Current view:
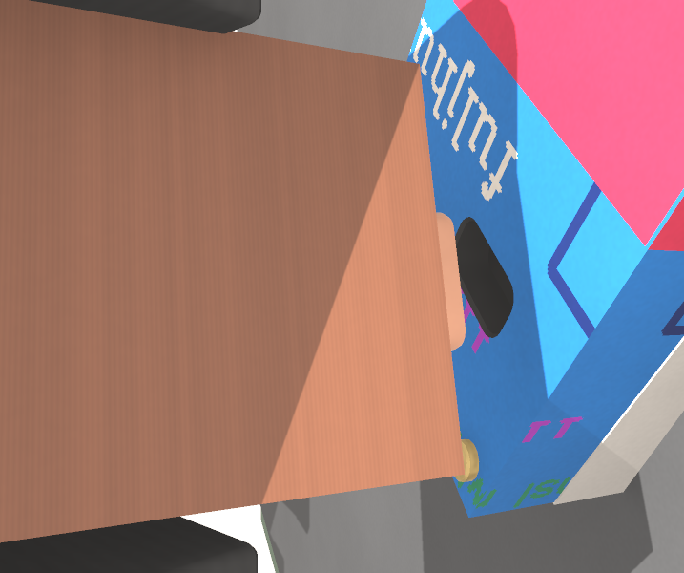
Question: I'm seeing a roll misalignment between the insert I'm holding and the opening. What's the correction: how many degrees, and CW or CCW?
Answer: 33° CCW
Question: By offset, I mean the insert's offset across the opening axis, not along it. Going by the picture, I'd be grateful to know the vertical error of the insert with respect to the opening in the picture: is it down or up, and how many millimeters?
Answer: Down, 1.0 mm
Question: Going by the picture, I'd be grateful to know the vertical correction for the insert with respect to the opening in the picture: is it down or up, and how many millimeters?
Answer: Up, 1.0 mm
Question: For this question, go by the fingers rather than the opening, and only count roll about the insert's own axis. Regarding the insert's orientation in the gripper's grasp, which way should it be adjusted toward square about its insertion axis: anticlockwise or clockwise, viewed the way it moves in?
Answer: Clockwise
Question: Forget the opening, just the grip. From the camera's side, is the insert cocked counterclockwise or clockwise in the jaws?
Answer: counterclockwise
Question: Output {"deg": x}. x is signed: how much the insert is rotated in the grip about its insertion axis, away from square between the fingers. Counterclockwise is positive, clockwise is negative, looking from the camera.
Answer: {"deg": 14}
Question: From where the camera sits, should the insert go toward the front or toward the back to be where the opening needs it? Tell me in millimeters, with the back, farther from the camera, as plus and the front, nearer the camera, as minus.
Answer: +12.5 mm
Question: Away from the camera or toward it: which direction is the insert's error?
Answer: Toward the camera.
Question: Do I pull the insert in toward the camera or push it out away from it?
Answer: Push it out away from the camera, 12.5 mm.
